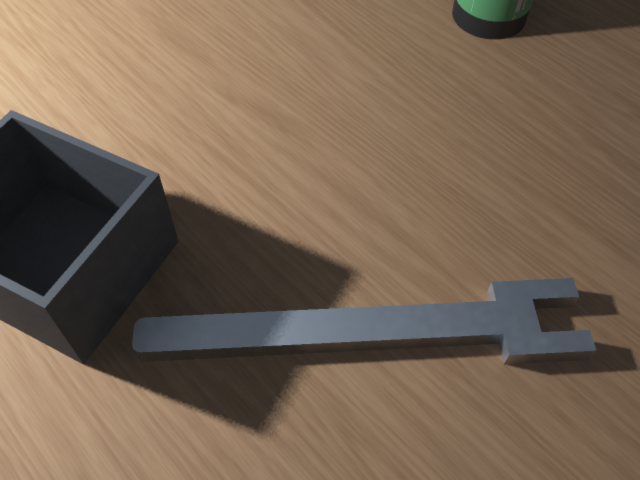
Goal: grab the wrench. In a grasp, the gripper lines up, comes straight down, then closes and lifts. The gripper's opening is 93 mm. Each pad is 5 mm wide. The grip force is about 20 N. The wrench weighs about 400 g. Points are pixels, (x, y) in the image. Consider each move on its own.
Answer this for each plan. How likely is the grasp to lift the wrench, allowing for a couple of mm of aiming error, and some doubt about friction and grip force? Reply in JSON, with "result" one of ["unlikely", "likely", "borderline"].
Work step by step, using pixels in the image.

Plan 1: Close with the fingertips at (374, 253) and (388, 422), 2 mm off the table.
Way in: clear.
The fingers overlap it by 8 mm from their tips.
Width at the pads: 17 mm
Once gripped, the pads press on it head-on.
Weight: about 400 g
Center of mass: (382, 327), 1 mm horizontally from the middle of where it's gripped
The pads can hold that.
Answer: {"result": "likely"}

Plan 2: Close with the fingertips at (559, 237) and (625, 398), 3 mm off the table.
Way in: clear.
Between the pads: nothing. They close 4 mm to the side of it.
Answer: {"result": "unlikely"}

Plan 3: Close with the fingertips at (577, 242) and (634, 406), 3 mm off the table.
Way in: clear.
Between the pads: nothing. They close 11 mm to the side of it.
Answer: {"result": "unlikely"}
